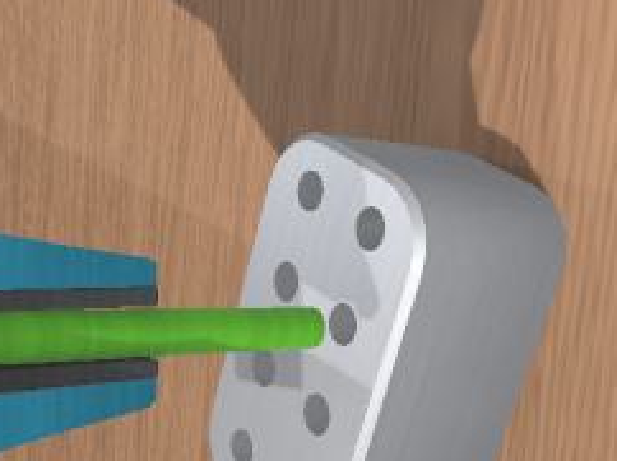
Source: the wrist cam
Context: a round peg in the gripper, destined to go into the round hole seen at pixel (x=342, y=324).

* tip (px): (314, 327)
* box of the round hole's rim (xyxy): [329, 302, 356, 345]
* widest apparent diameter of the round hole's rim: 43 px
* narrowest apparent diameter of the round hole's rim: 27 px
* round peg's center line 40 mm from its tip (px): (40, 336)
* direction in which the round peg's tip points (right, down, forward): [0.64, 0.03, 0.77]
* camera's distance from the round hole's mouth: 15.3 cm
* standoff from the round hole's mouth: 12.3 mm
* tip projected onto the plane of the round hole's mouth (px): (378, 323)
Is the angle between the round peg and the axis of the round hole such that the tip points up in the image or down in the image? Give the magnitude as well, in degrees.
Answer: down, 1°
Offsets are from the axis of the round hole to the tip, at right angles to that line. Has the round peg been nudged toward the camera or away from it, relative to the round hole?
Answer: Toward it
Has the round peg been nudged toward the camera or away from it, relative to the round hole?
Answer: Toward it
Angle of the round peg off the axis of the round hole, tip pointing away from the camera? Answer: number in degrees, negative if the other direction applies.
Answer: +3
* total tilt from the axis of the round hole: 3°
